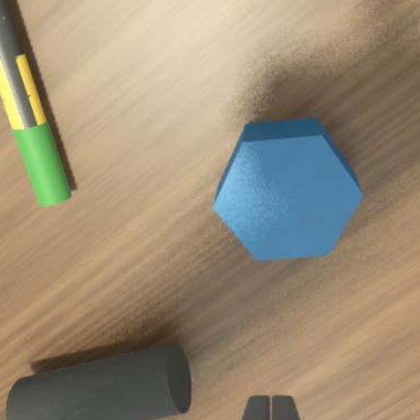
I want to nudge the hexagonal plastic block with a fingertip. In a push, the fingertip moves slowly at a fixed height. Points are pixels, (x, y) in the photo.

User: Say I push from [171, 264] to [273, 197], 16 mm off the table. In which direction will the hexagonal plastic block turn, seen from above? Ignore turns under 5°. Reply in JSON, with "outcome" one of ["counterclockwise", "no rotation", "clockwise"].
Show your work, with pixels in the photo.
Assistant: In the photo, it goes mostly right.
The center of mass is at [287, 188].
The push's line passes through the center of mass.
Pushing right, through the center of mass, slides it with almost no turn.
Answer: {"outcome": "no rotation"}
